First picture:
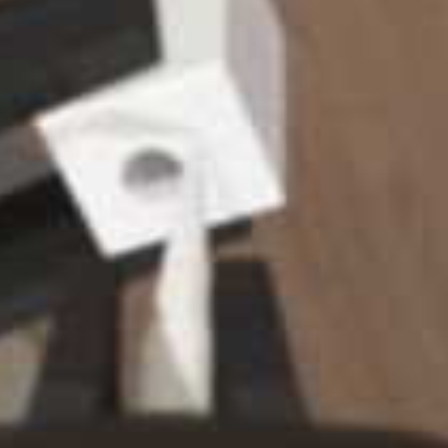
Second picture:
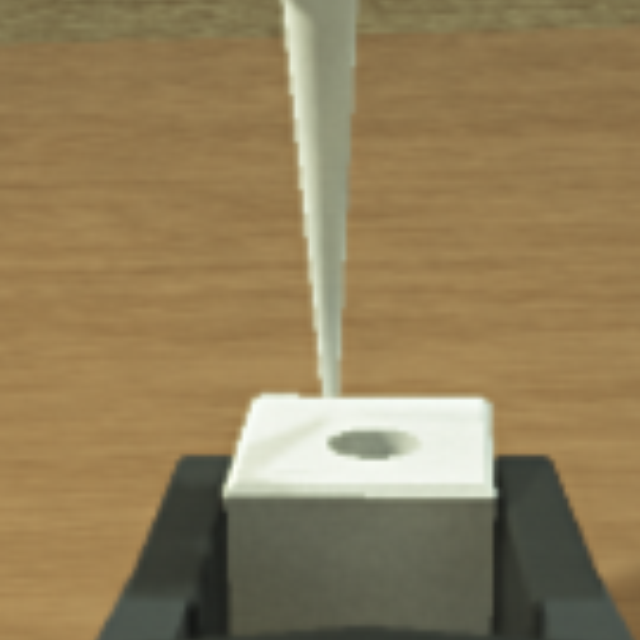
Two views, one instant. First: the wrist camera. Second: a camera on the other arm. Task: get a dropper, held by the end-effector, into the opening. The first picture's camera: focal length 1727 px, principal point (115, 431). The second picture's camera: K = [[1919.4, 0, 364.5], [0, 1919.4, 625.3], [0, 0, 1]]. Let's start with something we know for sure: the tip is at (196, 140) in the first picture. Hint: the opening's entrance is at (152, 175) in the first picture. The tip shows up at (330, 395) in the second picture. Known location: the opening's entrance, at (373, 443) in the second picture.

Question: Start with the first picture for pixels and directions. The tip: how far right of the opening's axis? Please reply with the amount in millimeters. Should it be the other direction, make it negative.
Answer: 5
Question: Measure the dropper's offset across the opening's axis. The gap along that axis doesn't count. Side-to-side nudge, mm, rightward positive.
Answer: -5 mm
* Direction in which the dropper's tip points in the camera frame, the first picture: [0.08, -0.68, 0.73]
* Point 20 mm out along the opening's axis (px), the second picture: (373, 198)
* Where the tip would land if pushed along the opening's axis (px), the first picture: (197, 131)
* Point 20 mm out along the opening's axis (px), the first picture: (143, 279)
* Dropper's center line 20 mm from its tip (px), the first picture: (187, 243)
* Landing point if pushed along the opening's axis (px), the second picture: (330, 415)
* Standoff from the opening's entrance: 2 mm
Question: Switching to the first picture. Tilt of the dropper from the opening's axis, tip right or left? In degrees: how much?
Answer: 0.9° right
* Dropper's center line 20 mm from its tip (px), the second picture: (324, 157)
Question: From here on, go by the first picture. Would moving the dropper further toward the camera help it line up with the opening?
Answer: No
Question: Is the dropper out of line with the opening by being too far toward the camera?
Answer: Yes
